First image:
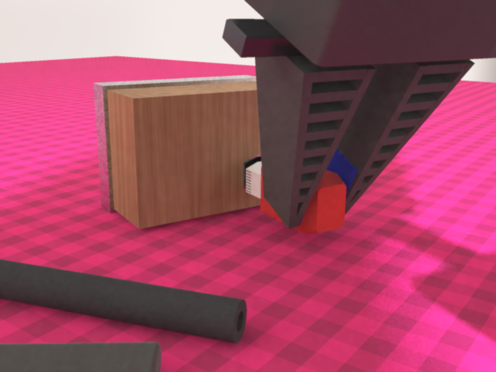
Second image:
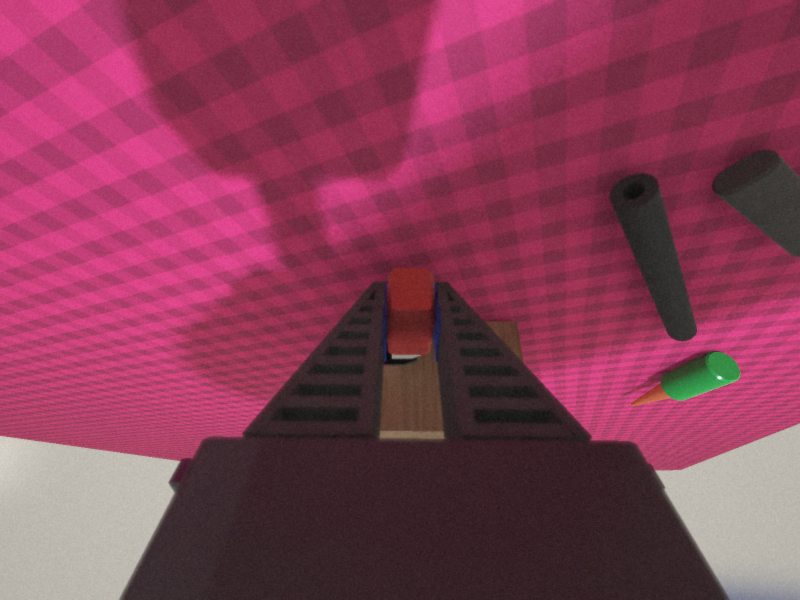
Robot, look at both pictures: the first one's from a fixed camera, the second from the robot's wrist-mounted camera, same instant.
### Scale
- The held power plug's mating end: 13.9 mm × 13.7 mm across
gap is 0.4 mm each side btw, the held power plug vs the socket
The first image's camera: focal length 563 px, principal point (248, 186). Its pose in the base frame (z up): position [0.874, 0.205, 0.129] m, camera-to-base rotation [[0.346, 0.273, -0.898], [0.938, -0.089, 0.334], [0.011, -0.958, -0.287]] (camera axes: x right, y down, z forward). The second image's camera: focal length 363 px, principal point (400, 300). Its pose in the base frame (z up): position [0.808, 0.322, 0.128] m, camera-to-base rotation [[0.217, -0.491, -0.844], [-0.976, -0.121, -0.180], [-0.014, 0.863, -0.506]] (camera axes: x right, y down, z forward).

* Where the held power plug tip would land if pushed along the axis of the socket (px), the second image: (408, 349)
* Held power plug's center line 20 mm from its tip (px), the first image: (288, 190)
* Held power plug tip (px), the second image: (408, 343)
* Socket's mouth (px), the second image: (399, 348)
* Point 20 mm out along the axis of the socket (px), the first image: (287, 184)
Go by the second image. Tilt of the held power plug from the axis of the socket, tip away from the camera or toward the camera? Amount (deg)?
0°
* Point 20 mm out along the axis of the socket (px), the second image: (399, 329)
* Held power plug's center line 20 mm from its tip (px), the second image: (409, 322)
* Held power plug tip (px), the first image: (259, 177)
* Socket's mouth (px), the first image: (259, 173)
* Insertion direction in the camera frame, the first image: [-0.54, -0.25, 0.81]
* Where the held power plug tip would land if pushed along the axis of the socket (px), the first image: (251, 174)
